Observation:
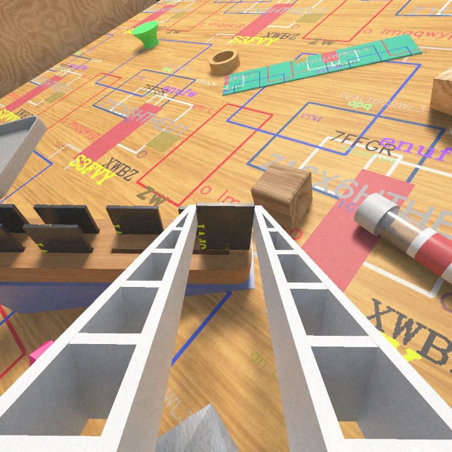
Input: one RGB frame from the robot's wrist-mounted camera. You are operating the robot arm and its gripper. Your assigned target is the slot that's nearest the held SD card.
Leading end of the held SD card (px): (224, 248)
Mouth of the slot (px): (204, 251)
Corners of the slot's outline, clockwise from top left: (180, 249), (229, 249), (229, 254), (179, 253)
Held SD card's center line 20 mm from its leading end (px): (225, 222)
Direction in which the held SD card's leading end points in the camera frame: [-0.01, 0.62, 0.79]
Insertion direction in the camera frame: [-0.01, 0.62, 0.79]
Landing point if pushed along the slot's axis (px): (224, 249)

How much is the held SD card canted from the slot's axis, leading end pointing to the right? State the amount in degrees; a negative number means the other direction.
0

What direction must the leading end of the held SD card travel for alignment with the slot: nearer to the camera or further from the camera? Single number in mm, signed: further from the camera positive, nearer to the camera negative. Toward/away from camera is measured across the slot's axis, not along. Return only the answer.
-0.6
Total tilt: 0°
